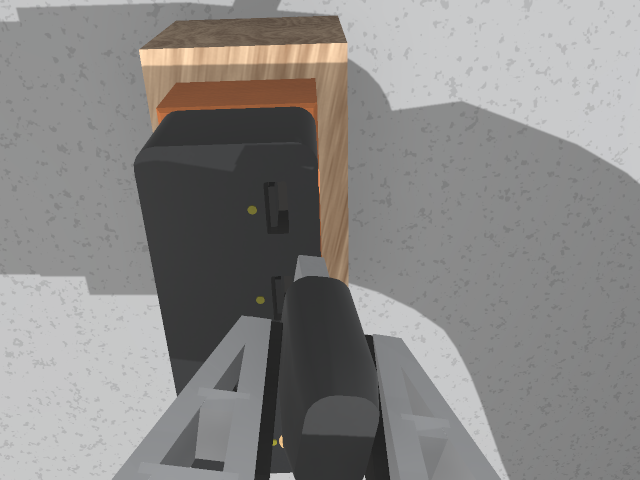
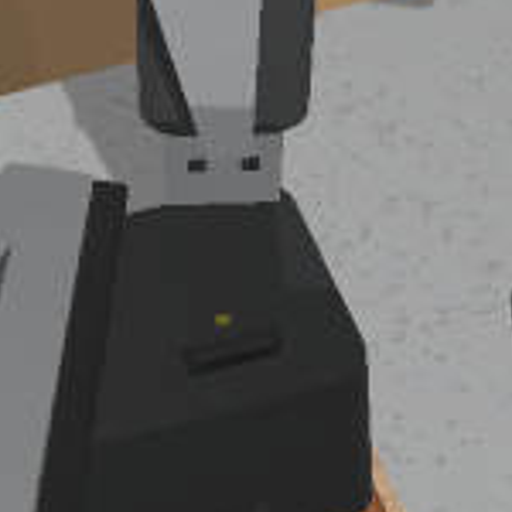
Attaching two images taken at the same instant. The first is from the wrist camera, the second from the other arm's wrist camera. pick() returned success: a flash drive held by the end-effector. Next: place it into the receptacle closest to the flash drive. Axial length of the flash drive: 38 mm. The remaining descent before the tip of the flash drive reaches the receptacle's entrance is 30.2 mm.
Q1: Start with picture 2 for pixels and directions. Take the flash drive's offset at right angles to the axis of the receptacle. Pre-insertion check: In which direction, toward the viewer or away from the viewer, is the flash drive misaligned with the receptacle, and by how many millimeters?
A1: Toward the viewer, 6 mm
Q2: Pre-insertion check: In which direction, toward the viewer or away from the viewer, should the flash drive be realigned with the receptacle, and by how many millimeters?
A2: Away from the viewer, 6 mm
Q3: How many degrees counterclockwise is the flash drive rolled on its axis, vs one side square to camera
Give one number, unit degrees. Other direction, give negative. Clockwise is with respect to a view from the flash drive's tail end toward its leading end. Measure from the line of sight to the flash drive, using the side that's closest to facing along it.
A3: 5
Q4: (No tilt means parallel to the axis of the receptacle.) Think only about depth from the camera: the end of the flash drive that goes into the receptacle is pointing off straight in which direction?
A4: Away from the camera
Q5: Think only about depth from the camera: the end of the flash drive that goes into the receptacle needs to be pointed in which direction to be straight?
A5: Toward the camera
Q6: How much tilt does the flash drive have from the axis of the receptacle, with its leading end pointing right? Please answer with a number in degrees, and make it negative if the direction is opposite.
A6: -5
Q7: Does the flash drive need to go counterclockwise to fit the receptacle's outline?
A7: Yes
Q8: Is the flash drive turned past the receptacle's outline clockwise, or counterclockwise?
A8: clockwise
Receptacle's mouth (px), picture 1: (276, 208)
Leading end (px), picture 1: (305, 287)
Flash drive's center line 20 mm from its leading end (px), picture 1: (318, 354)
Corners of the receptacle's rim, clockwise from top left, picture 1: (263, 182), (286, 181), (289, 233), (267, 234)
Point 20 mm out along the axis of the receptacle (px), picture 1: (272, 254)
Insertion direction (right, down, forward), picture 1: [-0.02, -0.48, 0.88]
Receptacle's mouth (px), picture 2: (235, 350)
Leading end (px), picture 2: (221, 190)
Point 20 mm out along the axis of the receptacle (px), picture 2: (220, 224)
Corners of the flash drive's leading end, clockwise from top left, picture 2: (163, 177), (276, 173), (280, 203), (165, 206)
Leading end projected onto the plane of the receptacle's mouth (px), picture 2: (243, 387)
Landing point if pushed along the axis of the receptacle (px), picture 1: (305, 210)
